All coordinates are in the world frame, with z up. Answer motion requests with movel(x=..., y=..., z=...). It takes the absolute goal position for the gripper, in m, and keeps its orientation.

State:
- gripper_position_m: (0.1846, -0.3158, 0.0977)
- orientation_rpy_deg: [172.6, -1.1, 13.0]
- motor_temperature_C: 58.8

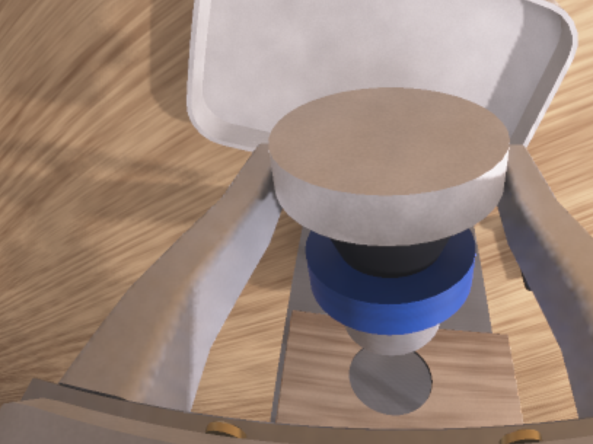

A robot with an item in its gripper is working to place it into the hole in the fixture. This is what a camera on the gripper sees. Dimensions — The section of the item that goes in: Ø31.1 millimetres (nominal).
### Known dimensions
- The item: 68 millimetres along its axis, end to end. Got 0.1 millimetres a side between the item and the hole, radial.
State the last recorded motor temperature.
58.8 C
